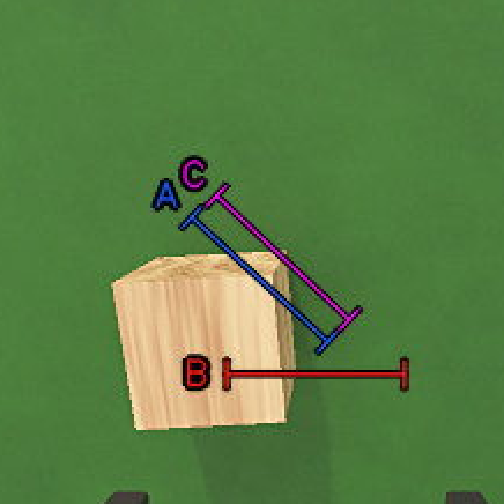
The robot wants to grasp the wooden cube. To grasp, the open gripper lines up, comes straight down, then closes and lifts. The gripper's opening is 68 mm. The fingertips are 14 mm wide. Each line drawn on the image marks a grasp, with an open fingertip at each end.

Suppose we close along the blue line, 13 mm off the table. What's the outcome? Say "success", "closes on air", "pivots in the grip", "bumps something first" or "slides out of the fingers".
slides out of the fingers
